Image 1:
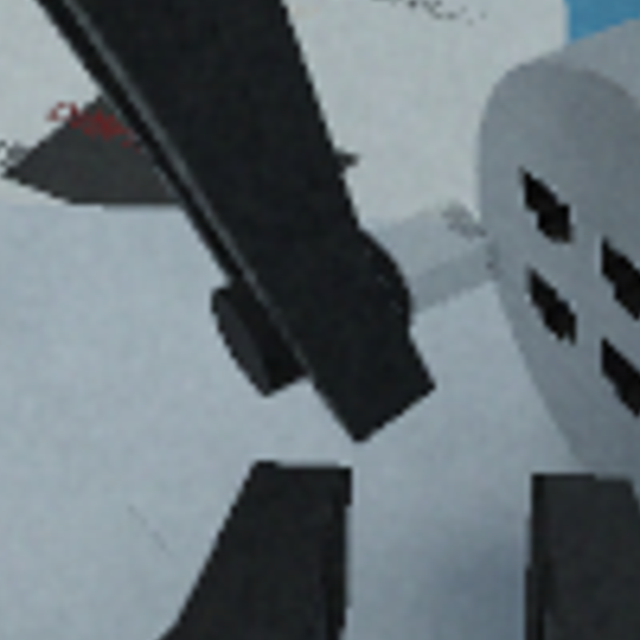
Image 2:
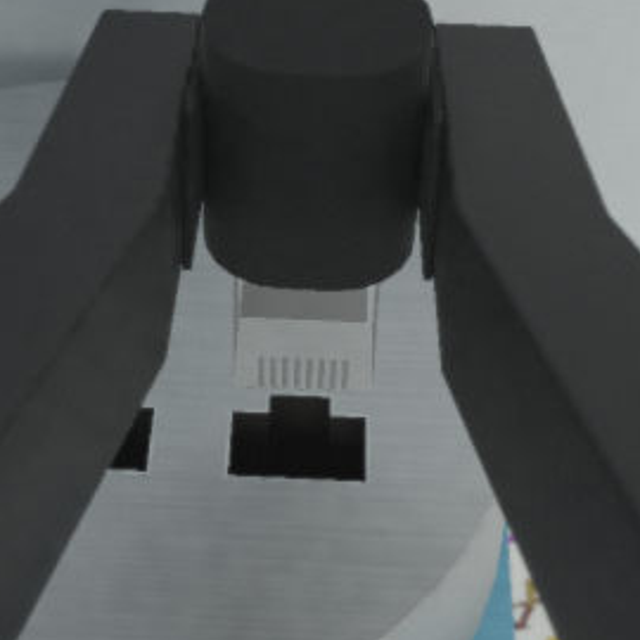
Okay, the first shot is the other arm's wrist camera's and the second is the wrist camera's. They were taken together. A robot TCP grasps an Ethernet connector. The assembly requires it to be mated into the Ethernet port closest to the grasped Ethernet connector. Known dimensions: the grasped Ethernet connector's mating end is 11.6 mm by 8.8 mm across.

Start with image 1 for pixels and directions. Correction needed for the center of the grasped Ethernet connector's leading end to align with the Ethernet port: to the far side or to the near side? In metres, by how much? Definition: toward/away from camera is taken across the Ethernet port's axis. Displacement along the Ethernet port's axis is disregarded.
Near side, 0.0001 m

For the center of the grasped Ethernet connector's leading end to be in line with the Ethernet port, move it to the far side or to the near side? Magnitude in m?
Near side, 0.0001 m

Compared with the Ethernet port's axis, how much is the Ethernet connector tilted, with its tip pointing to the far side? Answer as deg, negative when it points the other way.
0
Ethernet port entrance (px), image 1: (547, 206)
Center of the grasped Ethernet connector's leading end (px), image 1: (477, 235)
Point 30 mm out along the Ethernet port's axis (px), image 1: (361, 289)
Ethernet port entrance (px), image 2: (298, 446)
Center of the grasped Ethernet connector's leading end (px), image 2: (303, 361)
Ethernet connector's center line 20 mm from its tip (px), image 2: (310, 189)
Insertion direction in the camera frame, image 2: [-0.01, 0.79, 0.61]
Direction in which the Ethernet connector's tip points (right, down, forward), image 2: [-0.01, 0.79, 0.61]
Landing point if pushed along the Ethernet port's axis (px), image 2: (300, 447)
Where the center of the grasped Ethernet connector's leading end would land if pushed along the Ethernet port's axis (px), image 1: (546, 205)
